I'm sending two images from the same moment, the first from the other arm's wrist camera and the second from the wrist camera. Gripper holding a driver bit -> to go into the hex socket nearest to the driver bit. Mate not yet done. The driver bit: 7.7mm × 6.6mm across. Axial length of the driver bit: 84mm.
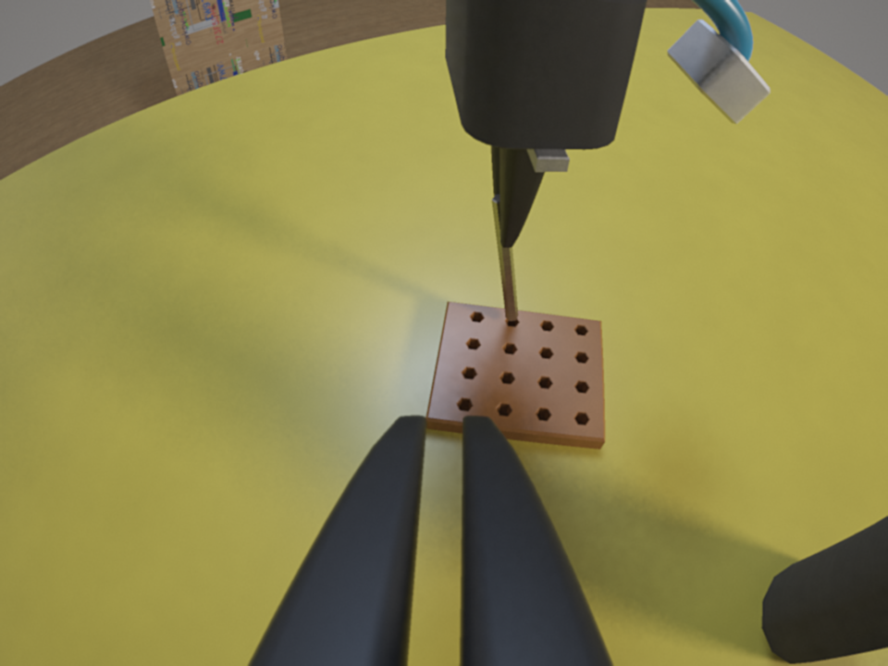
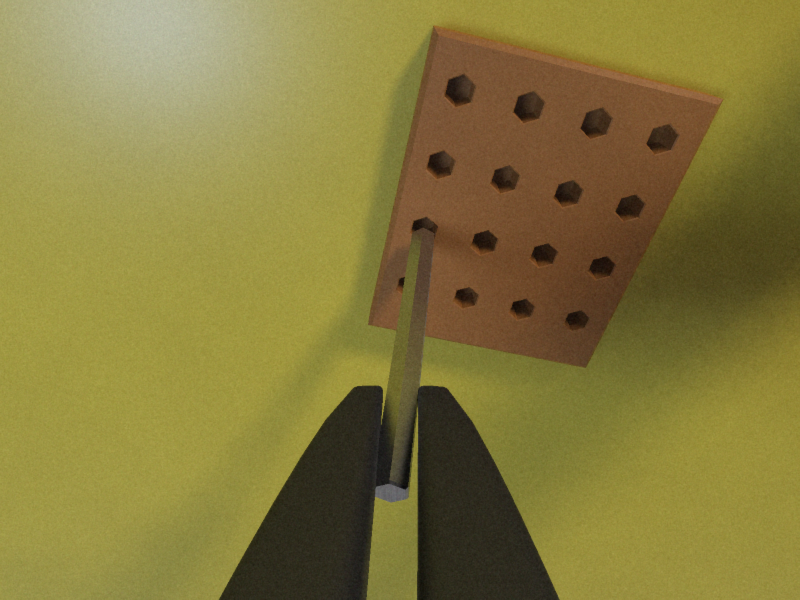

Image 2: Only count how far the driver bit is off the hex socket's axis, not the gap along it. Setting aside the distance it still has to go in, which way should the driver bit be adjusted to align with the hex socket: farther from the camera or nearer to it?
Nearer
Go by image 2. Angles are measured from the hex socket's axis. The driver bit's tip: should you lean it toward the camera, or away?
away
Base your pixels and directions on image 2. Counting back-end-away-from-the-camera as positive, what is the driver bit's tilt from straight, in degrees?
9.6 degrees
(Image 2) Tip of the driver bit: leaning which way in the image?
Right
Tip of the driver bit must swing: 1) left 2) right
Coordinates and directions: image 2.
1
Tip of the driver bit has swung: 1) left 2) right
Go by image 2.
2
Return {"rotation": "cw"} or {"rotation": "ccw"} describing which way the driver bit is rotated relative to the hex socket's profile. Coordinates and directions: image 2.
{"rotation": "ccw"}
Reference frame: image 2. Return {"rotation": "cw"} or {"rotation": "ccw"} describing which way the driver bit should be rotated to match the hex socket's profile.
{"rotation": "cw"}
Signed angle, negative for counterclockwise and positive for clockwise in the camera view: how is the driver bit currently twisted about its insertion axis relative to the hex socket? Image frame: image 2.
-13.4°
